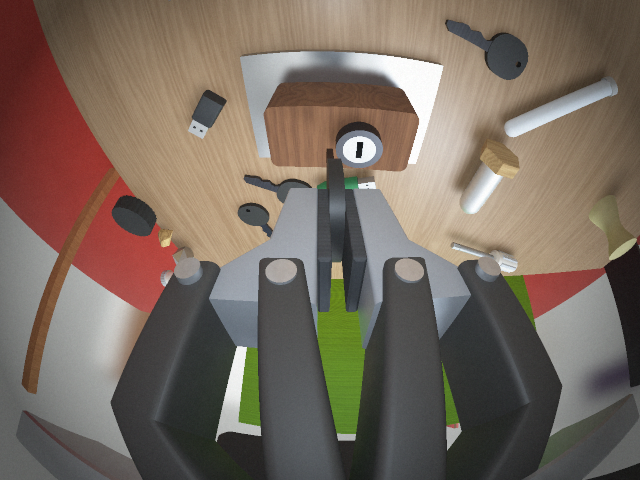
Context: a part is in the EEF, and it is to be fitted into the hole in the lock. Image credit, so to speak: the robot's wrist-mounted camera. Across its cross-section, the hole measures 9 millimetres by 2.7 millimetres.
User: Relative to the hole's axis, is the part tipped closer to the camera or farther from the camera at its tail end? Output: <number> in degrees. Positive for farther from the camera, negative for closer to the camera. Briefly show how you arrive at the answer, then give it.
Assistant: If it were straight, the part would be seen about 37° from end-on
It's seen about 21° from end-on
Its tail end leans 37 - 21 = 16° closer to the camera, so its tip points farther from the camera
So: -16
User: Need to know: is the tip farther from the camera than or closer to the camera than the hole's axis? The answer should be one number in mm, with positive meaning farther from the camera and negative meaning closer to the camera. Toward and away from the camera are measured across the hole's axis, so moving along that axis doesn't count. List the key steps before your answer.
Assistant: Tip at (329, 155), hole at (359, 150)
Gap along the axis ≈ 7.8 mm
Pushed straight in, it lands at (329, 145)
Its miss has a component of 5.5 px closer to the camera
Scale that way ≈ 1.83 px/mm
Offset = 5.5 / 1.83 = 3.0 mm
So: -3.0
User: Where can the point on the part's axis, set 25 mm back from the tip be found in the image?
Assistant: (331, 183)
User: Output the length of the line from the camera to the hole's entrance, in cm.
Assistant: 11.4 cm
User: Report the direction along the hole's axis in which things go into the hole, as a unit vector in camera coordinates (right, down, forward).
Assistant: [0.05, -0.83, 0.55]
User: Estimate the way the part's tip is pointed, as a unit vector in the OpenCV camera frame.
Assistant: [0.00, -0.65, 0.76]
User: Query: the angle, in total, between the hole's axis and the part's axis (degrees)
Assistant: 16
